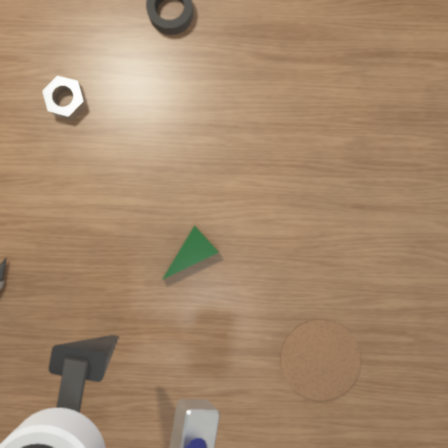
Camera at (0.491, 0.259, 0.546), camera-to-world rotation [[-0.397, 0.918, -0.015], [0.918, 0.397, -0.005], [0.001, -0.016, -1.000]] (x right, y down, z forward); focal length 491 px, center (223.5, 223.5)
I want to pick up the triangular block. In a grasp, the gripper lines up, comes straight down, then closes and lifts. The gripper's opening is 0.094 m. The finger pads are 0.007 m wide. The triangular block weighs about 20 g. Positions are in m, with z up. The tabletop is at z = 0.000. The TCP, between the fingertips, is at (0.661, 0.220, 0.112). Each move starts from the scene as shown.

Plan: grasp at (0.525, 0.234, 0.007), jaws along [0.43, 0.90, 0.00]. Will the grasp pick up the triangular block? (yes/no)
yes

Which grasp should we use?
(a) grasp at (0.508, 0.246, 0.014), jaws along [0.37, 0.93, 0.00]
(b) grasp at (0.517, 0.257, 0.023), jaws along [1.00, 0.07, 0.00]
(a)

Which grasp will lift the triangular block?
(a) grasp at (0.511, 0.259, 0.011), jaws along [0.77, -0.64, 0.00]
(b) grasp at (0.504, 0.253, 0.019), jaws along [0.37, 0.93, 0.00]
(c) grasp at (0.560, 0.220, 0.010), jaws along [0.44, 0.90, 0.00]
(c)

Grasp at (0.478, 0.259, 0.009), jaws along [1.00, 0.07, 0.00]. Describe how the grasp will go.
A finger catches its edge, and pushes it aside.

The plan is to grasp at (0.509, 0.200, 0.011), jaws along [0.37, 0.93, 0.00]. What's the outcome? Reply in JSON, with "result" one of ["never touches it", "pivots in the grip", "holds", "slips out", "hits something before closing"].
{"result": "hits something before closing"}

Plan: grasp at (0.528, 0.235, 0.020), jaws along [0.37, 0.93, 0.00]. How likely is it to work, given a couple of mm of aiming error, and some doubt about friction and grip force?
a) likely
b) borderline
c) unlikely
c
